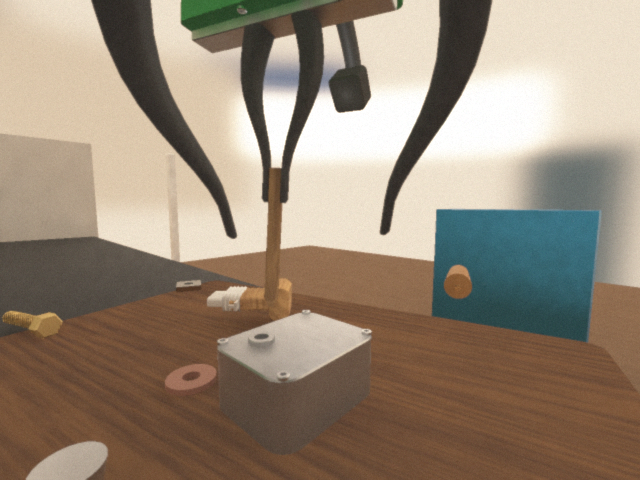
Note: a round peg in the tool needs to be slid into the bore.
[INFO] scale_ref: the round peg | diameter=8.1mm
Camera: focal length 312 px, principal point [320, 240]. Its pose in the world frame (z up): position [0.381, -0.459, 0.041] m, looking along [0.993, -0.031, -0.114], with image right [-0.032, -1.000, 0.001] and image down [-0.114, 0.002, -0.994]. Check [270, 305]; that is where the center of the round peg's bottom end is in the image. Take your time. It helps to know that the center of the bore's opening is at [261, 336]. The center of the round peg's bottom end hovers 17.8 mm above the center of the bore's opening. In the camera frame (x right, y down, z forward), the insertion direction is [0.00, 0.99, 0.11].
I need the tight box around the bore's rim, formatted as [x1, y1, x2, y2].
[254, 333, 268, 339]

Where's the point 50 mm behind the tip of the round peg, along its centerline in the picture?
[274, 219]

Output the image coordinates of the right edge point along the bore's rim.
[268, 335]

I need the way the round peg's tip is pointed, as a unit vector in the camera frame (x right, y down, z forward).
[-0.06, 0.99, 0.09]

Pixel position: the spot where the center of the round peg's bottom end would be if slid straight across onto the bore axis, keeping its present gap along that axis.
[260, 306]

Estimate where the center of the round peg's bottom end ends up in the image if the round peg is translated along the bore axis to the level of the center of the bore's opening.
[271, 334]

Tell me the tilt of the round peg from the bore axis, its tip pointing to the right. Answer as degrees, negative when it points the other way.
-3

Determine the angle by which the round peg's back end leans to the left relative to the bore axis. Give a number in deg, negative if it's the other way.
-3

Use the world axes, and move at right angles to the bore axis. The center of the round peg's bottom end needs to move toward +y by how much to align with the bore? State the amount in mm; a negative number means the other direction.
5.5

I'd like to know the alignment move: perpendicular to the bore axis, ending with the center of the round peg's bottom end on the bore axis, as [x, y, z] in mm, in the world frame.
[-1.8, 5.5, 0.0]

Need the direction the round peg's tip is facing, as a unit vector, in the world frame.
[-0.03, 0.06, -1.00]

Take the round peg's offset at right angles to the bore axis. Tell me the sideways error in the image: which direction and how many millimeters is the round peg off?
Right, 5.7 mm
